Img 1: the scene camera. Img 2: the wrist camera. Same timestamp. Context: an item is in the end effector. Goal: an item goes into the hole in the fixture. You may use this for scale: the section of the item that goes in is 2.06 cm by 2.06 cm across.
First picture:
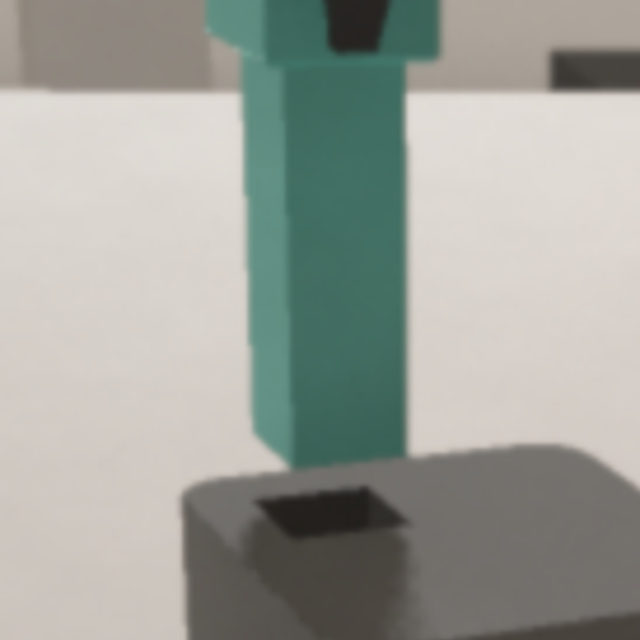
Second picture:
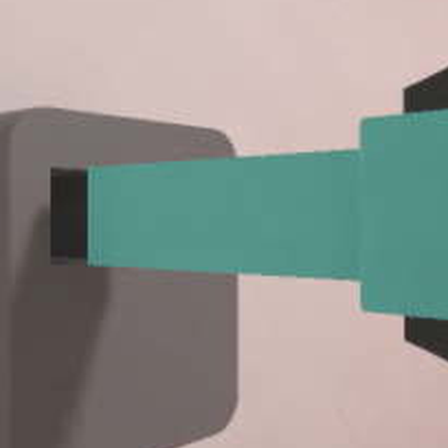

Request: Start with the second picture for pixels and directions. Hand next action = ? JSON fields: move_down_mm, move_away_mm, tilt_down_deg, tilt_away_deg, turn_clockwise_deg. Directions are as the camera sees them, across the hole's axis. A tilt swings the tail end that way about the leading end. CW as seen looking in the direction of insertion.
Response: {"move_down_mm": 0.0, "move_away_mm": 0.0, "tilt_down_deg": 0, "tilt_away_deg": 0, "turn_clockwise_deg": 0}
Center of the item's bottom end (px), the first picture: (329, 445)
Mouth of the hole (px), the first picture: (331, 512)
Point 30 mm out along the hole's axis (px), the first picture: (328, 343)
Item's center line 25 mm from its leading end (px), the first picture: (327, 302)
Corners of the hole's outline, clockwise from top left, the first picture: (250, 499), (367, 485), (413, 524), (292, 539)
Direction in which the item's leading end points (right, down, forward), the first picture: [-0.07, 0.91, 0.42]
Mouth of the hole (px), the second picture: (88, 216)
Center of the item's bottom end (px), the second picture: (123, 215)
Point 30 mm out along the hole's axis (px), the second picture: (183, 215)
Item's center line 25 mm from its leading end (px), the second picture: (209, 215)
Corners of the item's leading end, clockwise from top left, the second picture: (87, 167), (156, 171), (156, 260), (88, 264)
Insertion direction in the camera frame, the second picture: [-0.76, 0.01, 0.65]
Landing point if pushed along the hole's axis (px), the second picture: (88, 216)
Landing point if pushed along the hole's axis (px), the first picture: (331, 512)
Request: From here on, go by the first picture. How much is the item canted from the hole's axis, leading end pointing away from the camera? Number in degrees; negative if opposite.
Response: 0.0
